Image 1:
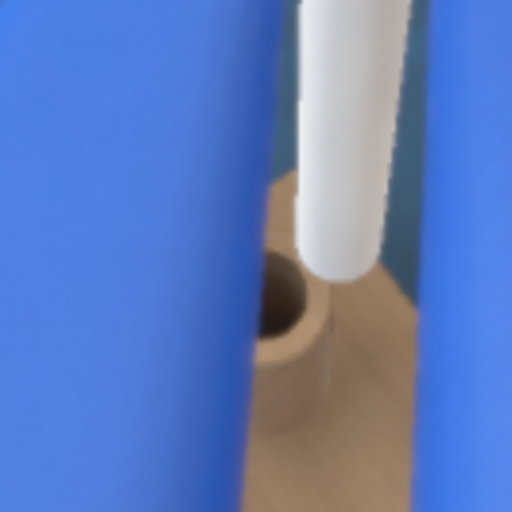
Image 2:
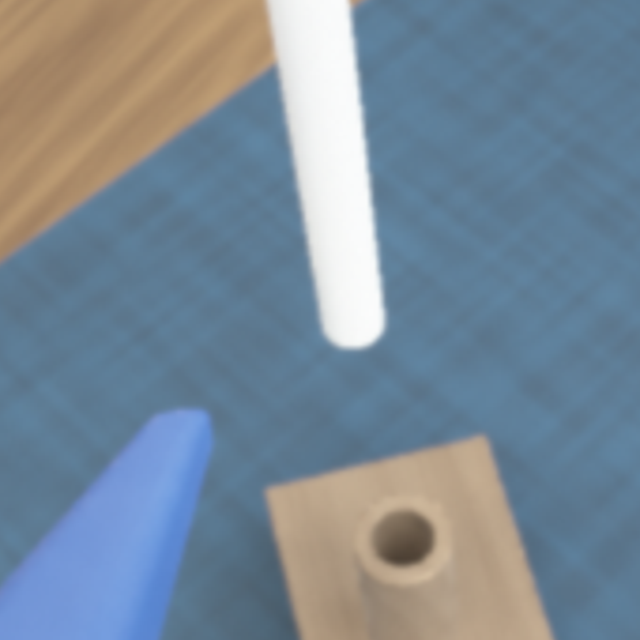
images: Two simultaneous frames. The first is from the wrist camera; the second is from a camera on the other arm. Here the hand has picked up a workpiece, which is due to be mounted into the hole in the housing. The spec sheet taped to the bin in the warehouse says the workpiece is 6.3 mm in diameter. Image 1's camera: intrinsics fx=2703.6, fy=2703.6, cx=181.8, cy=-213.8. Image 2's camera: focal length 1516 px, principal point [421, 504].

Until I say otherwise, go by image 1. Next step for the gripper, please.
Move the workpiece 6 mm to the left and 6 mm toward the top of the picture. Then push it straight in.
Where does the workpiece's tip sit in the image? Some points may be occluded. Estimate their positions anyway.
[338, 240]
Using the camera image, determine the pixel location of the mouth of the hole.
[262, 294]
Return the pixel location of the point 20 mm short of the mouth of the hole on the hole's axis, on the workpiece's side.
[260, 229]
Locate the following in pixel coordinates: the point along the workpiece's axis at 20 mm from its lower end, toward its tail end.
[344, 159]
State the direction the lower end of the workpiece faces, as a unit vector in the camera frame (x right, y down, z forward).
[0.03, 0.43, 0.90]
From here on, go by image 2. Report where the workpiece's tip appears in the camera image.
[352, 322]
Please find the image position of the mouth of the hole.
[402, 537]
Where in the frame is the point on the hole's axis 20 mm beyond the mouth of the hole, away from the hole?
[393, 455]
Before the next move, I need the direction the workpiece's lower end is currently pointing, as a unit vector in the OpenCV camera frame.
[0.04, 0.48, 0.88]
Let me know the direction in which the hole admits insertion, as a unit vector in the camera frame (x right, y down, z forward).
[0.04, 0.48, 0.88]
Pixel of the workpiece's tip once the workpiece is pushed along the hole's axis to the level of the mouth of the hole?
[375, 486]
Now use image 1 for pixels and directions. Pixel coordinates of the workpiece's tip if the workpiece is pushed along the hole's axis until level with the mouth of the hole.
[332, 356]
